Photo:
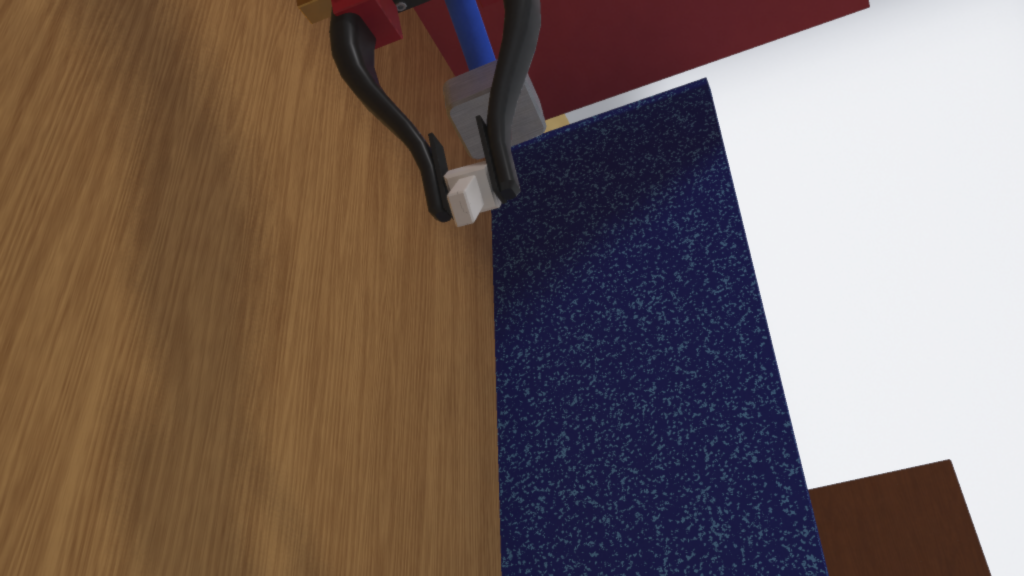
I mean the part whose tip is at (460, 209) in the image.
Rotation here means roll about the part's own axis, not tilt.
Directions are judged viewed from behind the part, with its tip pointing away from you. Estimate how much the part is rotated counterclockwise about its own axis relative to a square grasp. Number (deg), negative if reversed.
4
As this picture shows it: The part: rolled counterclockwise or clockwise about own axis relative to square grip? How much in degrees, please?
Clockwise, 4°
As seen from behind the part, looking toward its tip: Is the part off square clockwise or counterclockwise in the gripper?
Counterclockwise
